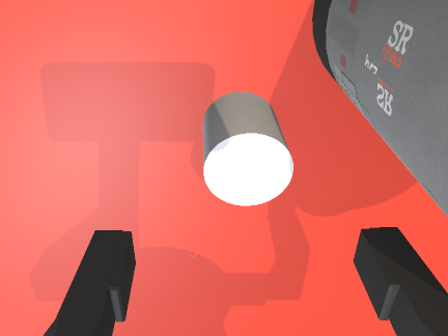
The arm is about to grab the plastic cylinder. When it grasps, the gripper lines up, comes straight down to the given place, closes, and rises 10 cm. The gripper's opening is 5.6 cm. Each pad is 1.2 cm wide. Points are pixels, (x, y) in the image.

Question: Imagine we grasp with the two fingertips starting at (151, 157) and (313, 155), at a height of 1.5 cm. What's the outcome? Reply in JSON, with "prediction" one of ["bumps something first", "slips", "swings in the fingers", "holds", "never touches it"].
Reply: {"prediction": "holds"}
